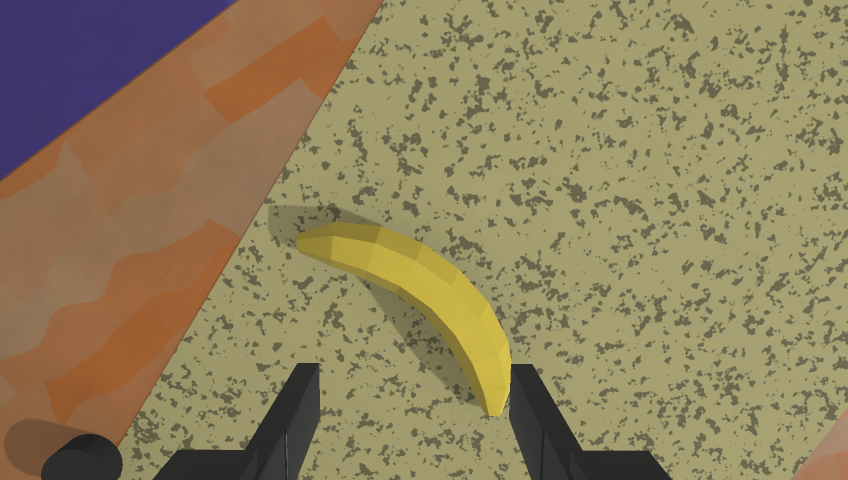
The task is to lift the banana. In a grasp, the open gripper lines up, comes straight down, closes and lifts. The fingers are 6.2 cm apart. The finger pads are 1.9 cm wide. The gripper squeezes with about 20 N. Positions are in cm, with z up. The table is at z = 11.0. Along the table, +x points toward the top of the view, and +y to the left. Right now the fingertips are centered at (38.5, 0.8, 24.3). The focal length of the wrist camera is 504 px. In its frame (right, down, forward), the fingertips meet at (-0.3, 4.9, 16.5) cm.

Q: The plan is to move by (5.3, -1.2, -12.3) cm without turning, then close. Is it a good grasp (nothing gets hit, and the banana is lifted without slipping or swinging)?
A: No.

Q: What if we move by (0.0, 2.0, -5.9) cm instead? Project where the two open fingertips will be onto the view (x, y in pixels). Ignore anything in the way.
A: (298, 332) and (439, 333)
